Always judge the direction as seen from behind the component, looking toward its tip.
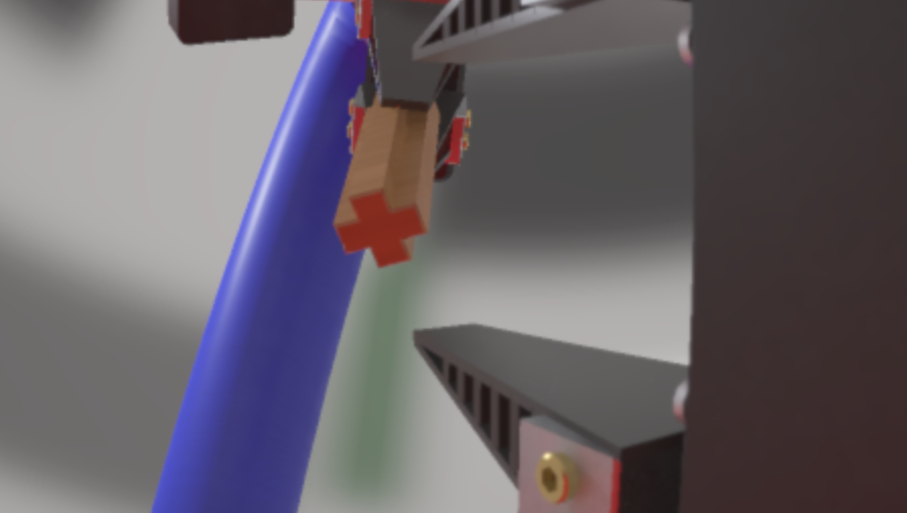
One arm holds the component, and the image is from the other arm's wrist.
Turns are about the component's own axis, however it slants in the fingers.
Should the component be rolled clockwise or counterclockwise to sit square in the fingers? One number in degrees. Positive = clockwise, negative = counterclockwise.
-24
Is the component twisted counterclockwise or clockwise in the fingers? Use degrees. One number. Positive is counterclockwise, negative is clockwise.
-24
